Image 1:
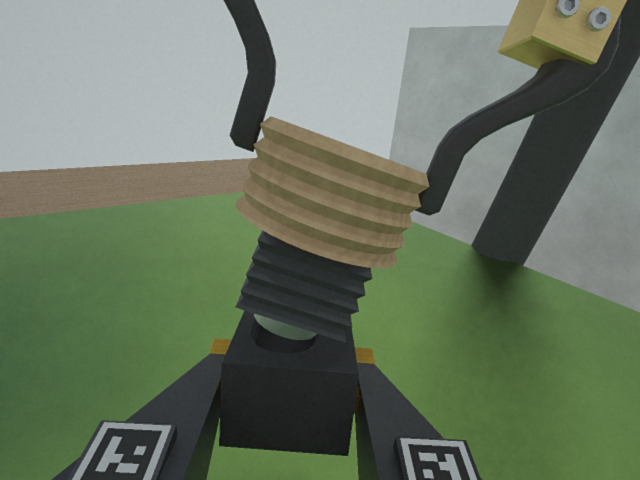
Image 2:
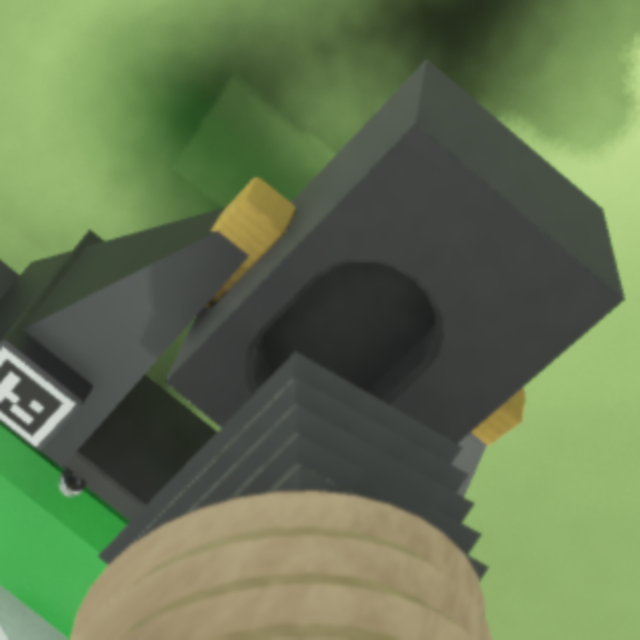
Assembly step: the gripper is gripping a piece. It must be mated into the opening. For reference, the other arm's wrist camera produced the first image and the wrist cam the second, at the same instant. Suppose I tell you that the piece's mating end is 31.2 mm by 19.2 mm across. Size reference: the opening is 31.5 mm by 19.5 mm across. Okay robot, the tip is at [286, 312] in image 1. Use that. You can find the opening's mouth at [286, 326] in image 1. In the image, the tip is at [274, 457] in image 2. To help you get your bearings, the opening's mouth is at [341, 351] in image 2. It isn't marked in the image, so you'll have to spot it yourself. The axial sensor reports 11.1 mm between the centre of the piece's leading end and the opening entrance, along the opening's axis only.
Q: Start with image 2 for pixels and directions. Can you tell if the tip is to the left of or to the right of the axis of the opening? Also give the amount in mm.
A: Left, 5.4 mm

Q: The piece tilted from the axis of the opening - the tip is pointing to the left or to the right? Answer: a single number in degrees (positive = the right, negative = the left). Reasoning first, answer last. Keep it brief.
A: Tip at [274, 457]
20 mm back along its center line: [276, 590]
If it were straight, that would be at [242, 570]
The difference has a component of 38.1 px to the right
At about 8.31 px/mm, that's 38.1 / 8.31 = 4.6 mm
Its tail end leans asin(4.6 / 20) = 13° that way, so its tip points to the left
Answer: -13

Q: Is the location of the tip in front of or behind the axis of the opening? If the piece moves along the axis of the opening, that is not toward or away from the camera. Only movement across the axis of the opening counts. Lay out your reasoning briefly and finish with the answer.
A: Image 2: tip at [274, 457], opening at [341, 351]
Image 1: tip at [286, 312], opening at [286, 326]
Let g be the gap along the axis, d the offset away from image 2's camera, and s the offset to the right in image 2
s ≈ -5.4 mm
In image 2 it looks 15.9 mm out along the axis: 0.57 g + 0.82 d + 0.02 s = 15.9
In image 1 it looks 3.9 mm out along the axis: 0.89 g - 0.42 d + 0.19 s = 3.9
Solving: g = 11.1 mm, d = 11.8 mm
Answer: Behind

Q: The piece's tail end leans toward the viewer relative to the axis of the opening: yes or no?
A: No

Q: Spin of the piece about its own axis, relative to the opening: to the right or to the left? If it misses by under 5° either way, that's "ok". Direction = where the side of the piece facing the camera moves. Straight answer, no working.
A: ok
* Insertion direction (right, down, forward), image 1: [-0.09, 0.96, 0.26]
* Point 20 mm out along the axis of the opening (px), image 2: [320, 443]
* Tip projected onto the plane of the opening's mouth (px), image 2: [289, 406]
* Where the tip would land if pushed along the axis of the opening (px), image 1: [284, 346]
